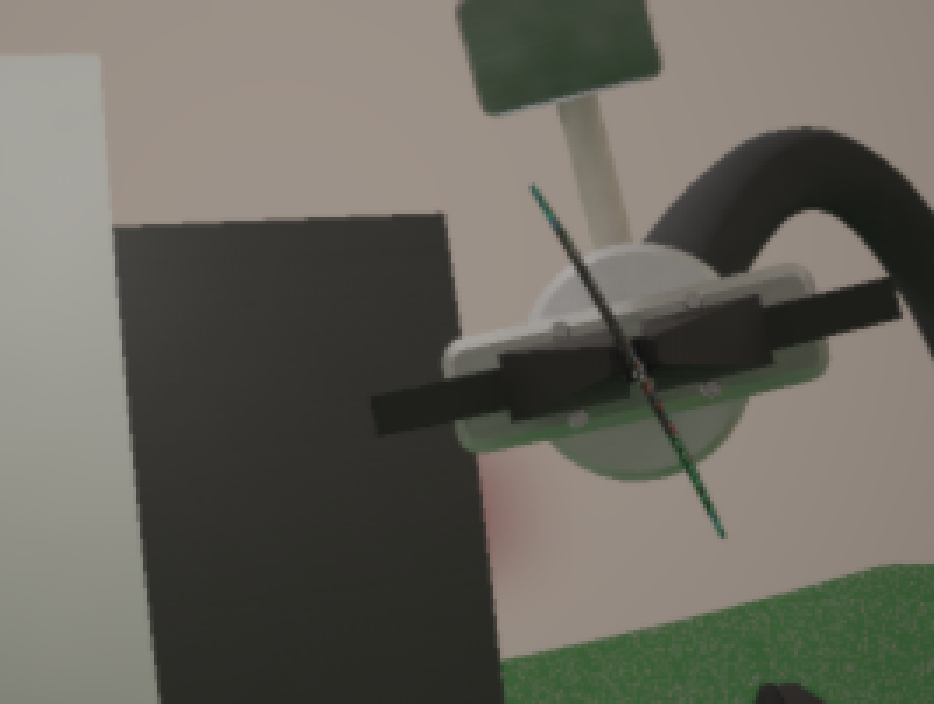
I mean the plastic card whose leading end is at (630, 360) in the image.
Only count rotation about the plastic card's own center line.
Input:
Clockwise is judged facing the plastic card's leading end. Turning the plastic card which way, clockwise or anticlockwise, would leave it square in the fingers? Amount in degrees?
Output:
17° clockwise
